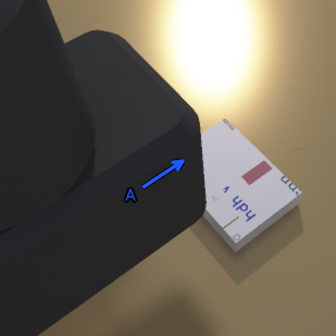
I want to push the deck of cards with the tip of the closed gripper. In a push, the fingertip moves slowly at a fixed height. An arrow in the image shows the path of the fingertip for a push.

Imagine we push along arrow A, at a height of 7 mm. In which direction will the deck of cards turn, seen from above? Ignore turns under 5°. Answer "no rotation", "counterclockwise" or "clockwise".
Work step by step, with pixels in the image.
The push goes from (143, 186) to (182, 161).
In the image, it goes mostly right.
The center of mass is at (230, 181).
The push's line passes above the center of mass.
Pushing right, above the center of mass, turns it clockwise.
Answer: clockwise
